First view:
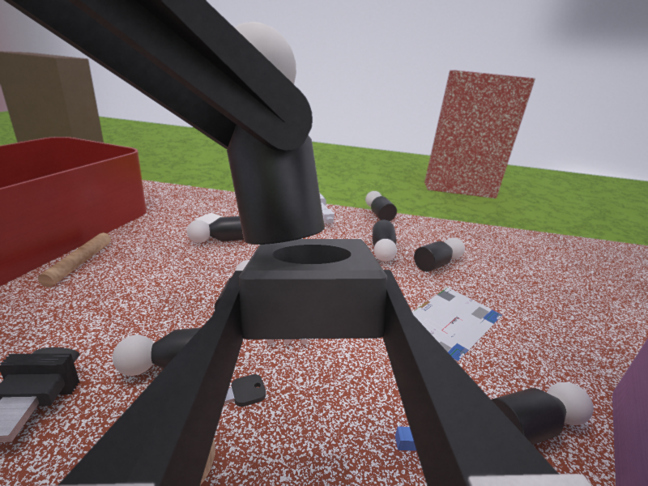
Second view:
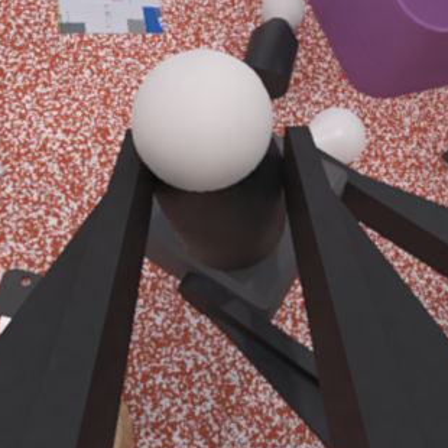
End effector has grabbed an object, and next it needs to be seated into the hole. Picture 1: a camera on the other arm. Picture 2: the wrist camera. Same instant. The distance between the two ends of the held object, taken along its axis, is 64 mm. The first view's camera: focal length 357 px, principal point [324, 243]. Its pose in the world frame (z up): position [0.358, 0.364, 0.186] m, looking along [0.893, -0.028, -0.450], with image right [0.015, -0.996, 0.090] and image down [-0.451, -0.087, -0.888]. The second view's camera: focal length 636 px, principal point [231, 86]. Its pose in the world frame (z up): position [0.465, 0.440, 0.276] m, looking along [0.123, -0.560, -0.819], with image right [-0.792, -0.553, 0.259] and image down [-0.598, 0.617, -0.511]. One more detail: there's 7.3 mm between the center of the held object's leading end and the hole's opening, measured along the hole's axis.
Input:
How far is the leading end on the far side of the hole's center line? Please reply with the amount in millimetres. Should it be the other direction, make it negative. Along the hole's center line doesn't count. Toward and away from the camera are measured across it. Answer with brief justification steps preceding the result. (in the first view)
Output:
The first view: leading end at [285, 235], hole at [311, 253]
The second view: leading end at [230, 215], hole at [236, 193]
Let g be the gap along the axis, d the offset away from the first view's camera, and s the offset to the right in the first view
s ≈ -9.1 mm
In the first view it looks 6.1 mm out along the axis: 0.97 g + 0.25 d + 0.01 s = 6.1
In the second view it looks -1.3 mm across the axis (right is positive): -0.88 d + 0.47 s = -1.3
Solving: g = 7.3 mm, d = -3.4 mm
Final answer: -3.4
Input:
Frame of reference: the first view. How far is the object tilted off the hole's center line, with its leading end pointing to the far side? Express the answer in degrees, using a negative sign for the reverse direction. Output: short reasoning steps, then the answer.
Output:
If it were straight, the object would be seen about 79° from end-on
It's seen about 81° from end-on
Its tail end leans 81 - 79 = 2° to the far side, so its leading end points to the near side
Final answer: -2
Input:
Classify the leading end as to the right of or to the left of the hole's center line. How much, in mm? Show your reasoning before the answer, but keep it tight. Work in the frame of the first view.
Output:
Leading end at [285, 235], hole at [311, 253]
Gap along the axis ≈ 7.3 mm
Pushed straight in, it lands at [285, 256]
Its miss has a component of 26.5 px left
Scale that way ≈ 2.91 px/mm
Offset = 26.5 / 2.91 = 9.1 mm
Final answer: Left, 9.1 mm
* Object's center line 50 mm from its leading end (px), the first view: [257, 76]
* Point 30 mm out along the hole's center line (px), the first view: [311, 165]
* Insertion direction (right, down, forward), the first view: [0.00, 0.98, 0.22]
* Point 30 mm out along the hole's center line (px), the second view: [239, 132]
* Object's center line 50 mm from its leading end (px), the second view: [203, 125]
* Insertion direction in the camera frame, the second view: [-0.01, 0.59, 0.81]
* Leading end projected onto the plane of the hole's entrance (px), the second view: [230, 227]
